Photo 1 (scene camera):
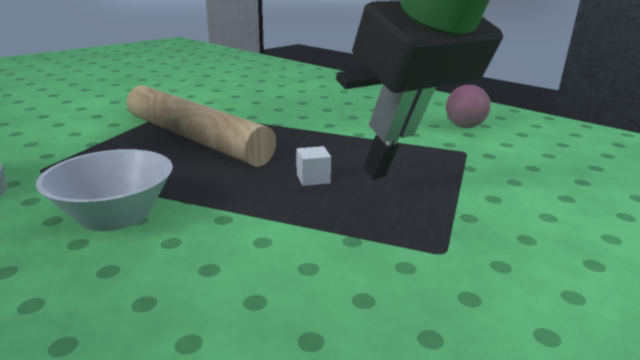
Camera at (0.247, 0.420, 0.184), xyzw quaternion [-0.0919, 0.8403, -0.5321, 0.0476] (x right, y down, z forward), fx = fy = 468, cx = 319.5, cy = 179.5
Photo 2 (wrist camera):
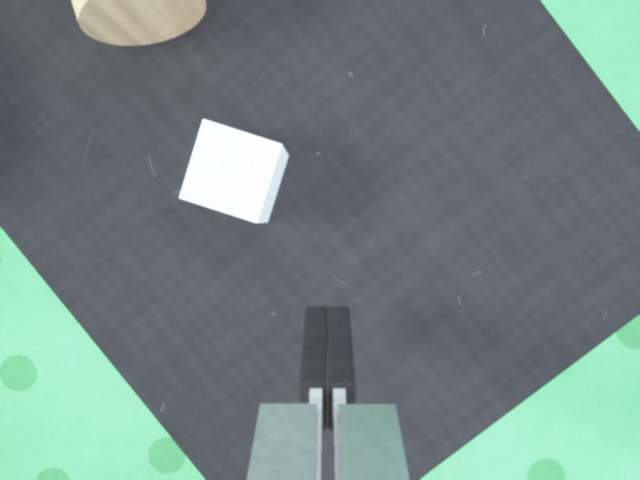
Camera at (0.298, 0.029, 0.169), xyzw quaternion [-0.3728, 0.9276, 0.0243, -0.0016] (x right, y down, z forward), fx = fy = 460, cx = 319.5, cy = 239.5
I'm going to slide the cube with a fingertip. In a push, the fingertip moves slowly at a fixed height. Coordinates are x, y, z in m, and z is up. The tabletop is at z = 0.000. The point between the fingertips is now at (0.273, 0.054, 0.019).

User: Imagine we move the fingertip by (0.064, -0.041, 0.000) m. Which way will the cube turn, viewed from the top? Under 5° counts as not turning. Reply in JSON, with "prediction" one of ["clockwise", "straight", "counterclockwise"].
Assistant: {"prediction": "counterclockwise"}
